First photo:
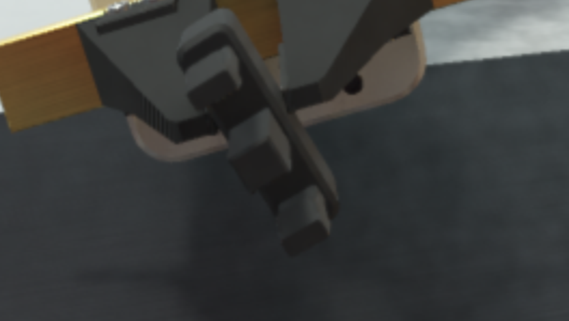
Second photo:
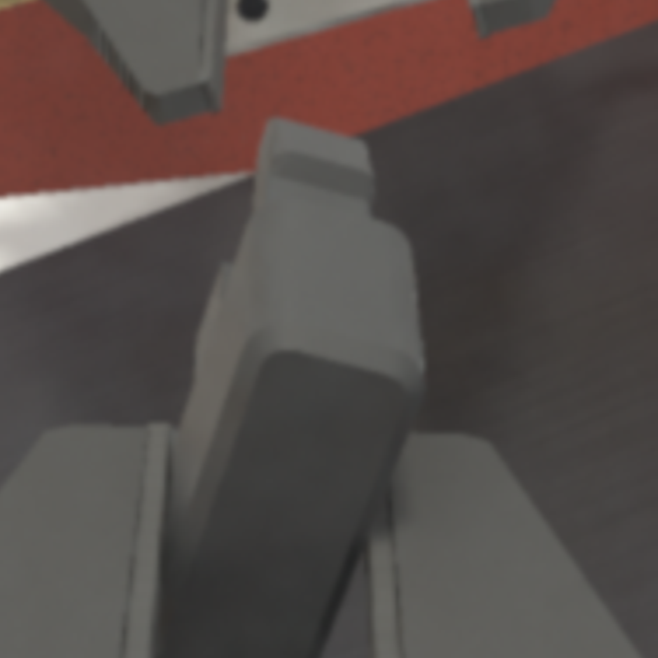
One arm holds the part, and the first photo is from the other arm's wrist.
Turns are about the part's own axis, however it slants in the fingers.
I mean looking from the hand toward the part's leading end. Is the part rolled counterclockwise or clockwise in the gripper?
Clockwise
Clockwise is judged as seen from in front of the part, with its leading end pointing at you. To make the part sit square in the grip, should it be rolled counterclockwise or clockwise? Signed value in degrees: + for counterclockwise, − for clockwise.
-16
